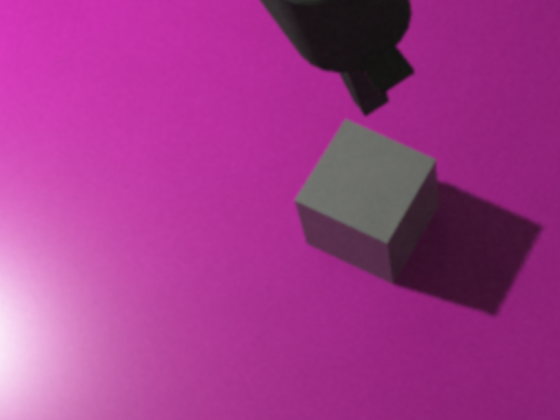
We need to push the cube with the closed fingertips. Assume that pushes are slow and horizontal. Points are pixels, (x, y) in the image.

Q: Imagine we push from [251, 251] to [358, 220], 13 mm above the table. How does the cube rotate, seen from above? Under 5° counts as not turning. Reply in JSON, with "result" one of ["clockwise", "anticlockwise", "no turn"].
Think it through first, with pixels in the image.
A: In the image, it goes mostly right.
The center of mass is at [369, 203]. Projected to the push's height, it's at [371, 215].
The push's line passes through the center of mass.
Pushing right, through the center of mass, slides it with almost no turn.
Answer: {"result": "no turn"}
